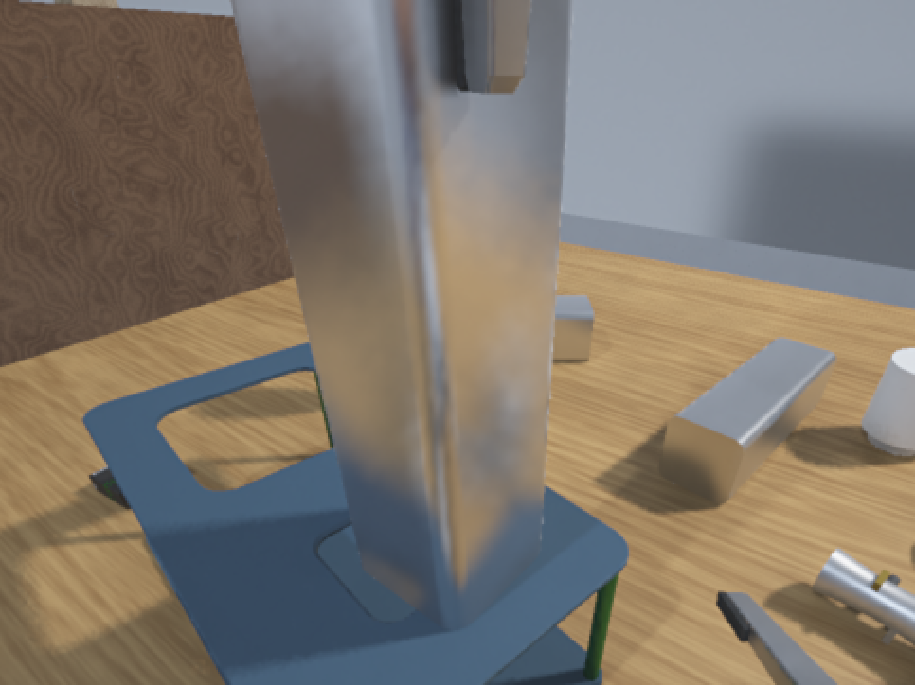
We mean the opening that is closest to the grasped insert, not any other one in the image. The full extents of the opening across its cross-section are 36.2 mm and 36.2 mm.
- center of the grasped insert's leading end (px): [452, 553]
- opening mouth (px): [406, 545]
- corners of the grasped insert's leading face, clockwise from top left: [352, 561], [449, 490], [548, 545], [456, 638]
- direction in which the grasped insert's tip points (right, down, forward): [0.00, 0.80, 0.60]
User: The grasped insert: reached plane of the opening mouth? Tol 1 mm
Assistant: yes
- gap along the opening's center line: 0.4 mm
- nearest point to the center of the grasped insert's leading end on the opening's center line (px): [405, 544]
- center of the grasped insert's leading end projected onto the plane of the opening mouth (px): [452, 554]
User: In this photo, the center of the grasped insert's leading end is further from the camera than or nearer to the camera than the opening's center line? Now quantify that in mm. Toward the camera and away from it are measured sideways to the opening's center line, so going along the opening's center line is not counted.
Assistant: 5.5 mm nearer
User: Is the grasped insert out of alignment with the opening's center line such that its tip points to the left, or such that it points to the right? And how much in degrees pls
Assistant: 1° right
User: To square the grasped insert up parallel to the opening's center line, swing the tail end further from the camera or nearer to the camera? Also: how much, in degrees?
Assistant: 1° further
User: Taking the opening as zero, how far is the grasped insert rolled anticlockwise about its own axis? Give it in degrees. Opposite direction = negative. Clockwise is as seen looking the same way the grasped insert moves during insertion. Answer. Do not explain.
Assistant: 8
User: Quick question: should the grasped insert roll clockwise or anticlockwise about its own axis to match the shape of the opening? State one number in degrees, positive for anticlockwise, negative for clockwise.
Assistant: -8
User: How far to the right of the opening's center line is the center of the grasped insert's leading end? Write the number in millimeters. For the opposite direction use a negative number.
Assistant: 11.5
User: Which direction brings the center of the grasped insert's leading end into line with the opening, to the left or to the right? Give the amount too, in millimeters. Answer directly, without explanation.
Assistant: 11.5 mm left
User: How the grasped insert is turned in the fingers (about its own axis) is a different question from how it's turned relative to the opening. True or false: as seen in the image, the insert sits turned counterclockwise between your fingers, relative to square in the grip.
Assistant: True
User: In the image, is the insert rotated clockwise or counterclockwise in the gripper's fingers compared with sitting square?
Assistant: counterclockwise
